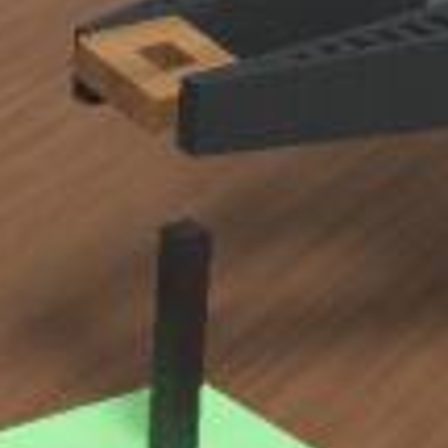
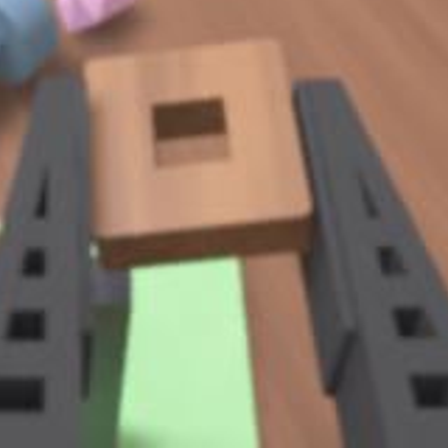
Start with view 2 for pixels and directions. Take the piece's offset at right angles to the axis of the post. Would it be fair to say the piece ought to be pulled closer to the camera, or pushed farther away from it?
pulled
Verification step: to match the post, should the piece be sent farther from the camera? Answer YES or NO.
NO
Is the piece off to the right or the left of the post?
It's off to the right.
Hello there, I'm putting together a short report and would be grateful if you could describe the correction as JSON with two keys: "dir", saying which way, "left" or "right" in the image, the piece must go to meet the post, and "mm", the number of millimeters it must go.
{"dir": "left", "mm": 9.4}
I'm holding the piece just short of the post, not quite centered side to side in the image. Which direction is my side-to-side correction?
Leftward.
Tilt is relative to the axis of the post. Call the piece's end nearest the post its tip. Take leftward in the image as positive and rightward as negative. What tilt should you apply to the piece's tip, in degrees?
10.8°
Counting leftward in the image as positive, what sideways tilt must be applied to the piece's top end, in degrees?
-10.8°
